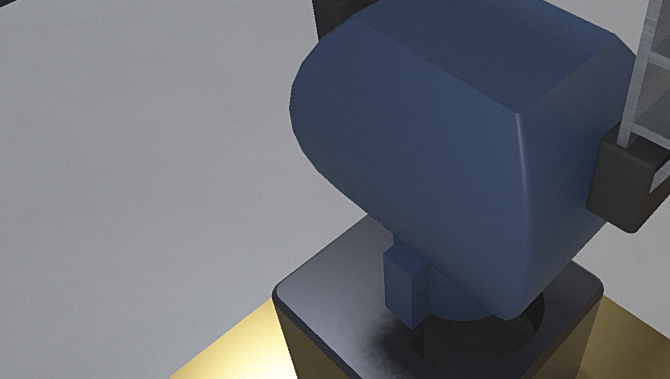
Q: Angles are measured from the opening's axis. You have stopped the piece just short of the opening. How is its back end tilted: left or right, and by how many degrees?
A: Right, 2.0°
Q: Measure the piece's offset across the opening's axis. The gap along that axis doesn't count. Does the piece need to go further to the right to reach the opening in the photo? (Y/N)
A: Y
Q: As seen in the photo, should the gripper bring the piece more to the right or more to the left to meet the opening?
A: It should bring it more to the right.
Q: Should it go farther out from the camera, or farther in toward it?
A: Farther in toward the camera, 3.0 mm.
